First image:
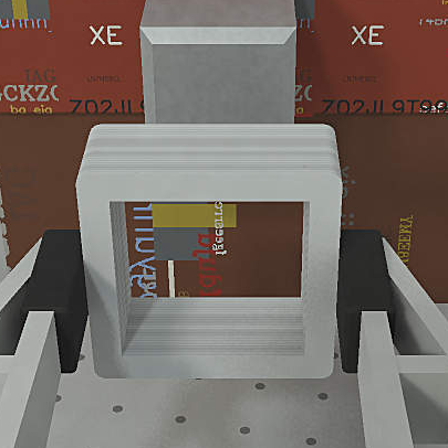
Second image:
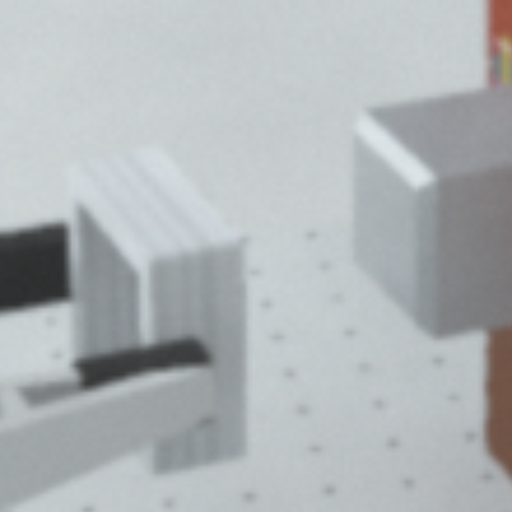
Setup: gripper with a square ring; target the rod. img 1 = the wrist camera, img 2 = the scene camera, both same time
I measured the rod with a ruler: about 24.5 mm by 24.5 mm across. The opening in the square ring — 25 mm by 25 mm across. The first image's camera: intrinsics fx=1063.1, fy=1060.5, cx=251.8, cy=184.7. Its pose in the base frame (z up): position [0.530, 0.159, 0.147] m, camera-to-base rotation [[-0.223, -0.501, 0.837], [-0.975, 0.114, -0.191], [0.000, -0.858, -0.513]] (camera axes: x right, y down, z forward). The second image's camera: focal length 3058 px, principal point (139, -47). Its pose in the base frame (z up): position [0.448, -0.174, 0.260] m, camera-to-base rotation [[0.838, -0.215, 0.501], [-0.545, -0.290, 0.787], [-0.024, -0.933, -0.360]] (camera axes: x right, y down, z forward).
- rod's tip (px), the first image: (218, 103)
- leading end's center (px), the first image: (214, 226)
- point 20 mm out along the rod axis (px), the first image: (215, 165)
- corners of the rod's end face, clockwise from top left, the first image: (151, 44), (283, 44), (281, 158), (157, 158)
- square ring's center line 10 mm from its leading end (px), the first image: (212, 267)
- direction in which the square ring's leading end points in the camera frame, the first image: [0.00, -0.51, 0.86]
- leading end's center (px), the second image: (202, 299)
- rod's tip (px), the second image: (384, 226)
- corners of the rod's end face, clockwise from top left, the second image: (354, 130), (416, 188), (415, 324), (354, 261)
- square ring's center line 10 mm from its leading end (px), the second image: (133, 312)
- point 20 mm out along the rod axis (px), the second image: (250, 251)
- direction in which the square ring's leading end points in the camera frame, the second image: [0.94, -0.15, 0.31]
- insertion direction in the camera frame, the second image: [0.94, -0.15, 0.31]
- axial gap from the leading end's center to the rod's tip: 27.3 mm
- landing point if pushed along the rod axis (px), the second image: (384, 263)
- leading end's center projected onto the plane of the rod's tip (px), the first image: (219, 135)

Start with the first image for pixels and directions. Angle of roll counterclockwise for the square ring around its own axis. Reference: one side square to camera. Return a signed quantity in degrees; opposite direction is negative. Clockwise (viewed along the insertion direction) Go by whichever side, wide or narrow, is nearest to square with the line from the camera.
4

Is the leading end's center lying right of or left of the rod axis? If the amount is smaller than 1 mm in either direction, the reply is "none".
none

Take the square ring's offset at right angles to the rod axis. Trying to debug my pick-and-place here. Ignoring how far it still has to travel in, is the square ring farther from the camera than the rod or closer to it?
Farther

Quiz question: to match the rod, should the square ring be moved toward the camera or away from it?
Toward it

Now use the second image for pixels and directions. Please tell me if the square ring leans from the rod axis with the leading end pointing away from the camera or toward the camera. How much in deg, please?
0°
